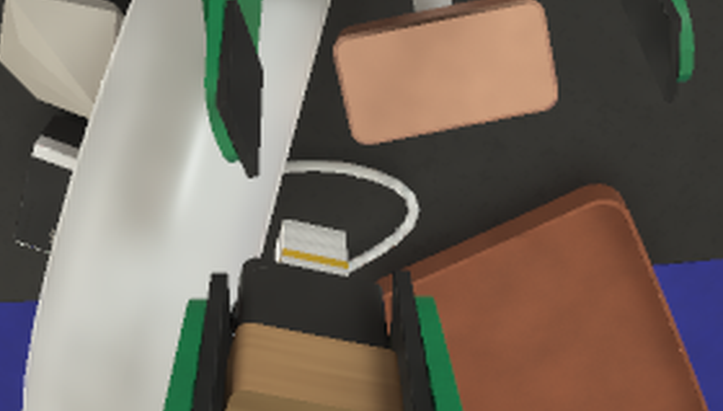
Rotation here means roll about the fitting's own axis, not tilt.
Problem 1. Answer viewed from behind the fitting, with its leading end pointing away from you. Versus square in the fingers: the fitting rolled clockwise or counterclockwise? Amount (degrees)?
15 degrees clockwise
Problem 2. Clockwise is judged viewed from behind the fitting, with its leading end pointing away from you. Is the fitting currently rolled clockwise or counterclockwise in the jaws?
clockwise
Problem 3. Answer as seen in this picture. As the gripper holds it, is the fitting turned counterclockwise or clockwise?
clockwise
